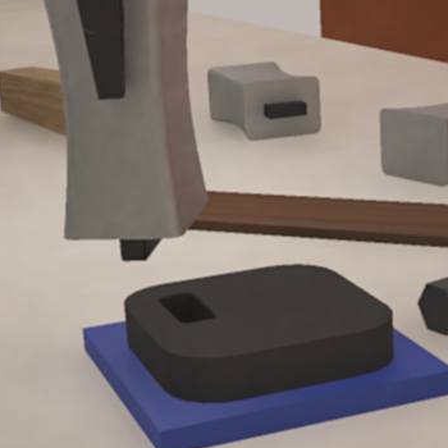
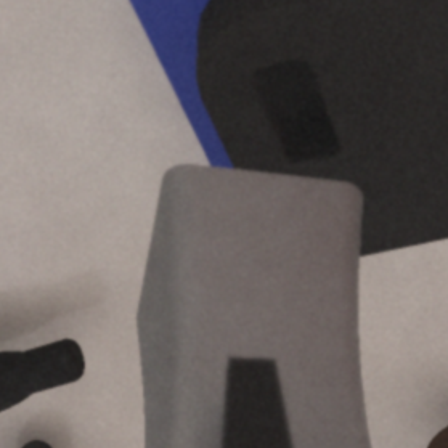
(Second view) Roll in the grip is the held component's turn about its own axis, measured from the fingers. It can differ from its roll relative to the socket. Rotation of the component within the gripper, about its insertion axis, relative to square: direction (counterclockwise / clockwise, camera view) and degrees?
clockwise, 7°

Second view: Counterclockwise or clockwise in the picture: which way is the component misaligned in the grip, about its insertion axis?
clockwise

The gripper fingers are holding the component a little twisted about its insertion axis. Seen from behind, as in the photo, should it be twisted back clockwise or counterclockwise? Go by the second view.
Counterclockwise

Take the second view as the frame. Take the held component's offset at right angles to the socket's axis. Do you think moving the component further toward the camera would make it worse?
No

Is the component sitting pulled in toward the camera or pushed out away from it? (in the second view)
Pushed out away from the camera, 4 mm.

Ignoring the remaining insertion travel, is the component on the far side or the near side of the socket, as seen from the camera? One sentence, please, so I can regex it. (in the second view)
It is on the far side.

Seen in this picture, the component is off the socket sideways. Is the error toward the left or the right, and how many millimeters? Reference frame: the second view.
Toward the left, 7 mm

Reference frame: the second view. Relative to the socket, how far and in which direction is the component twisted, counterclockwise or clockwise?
It's twisted 28° clockwise.
